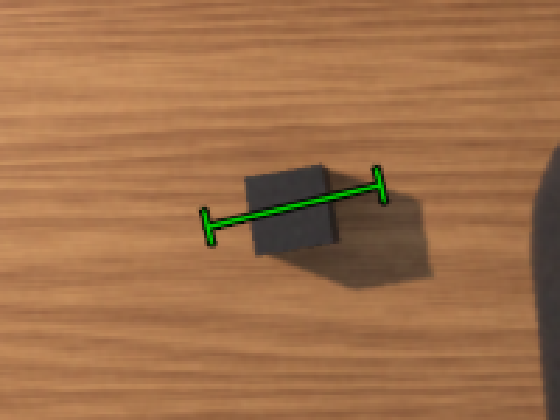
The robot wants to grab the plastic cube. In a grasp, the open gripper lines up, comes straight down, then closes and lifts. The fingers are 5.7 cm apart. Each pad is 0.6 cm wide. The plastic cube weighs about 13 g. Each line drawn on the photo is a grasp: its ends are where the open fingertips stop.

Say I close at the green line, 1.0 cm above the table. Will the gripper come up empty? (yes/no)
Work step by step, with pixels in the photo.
Open fingertips: (207, 227) and (380, 185)
Way in: clear.
The fingers overlap it by 1.4 cm from their tips.
Width at the pads: 2.4 cm
Once gripped, the pads press on it head-on.
Weight: about 13 g
Center of mass: (293, 210), 0.2 cm horizontally from the middle of where it's gripped
The pads can hold that.
Answer: no
